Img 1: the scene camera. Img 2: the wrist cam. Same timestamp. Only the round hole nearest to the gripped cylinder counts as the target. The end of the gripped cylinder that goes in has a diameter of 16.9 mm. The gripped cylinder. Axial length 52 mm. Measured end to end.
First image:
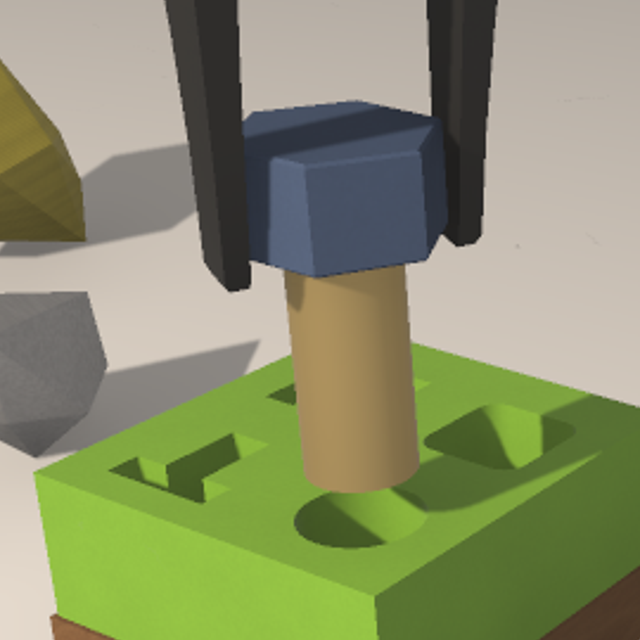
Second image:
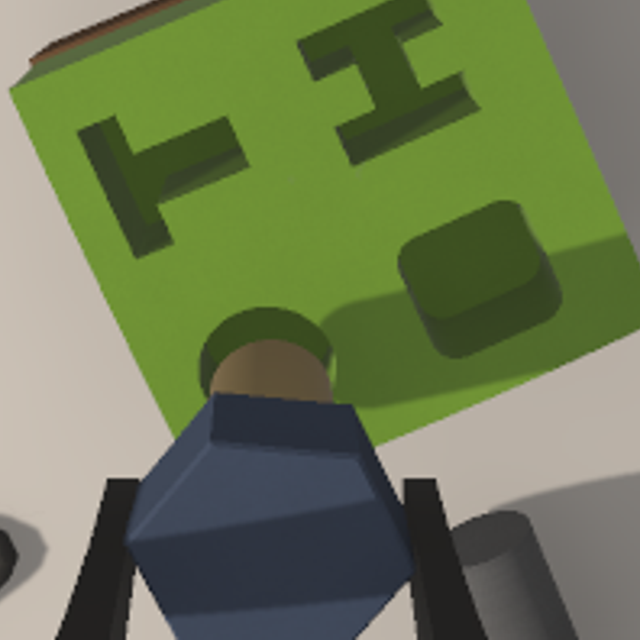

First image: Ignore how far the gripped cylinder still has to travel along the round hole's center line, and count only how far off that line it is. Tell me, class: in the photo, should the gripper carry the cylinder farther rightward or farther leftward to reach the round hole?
It should carry it farther leftward.
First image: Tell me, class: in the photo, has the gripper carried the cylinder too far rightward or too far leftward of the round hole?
It has carried it too far rightward.
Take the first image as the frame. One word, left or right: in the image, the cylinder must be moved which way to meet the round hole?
left
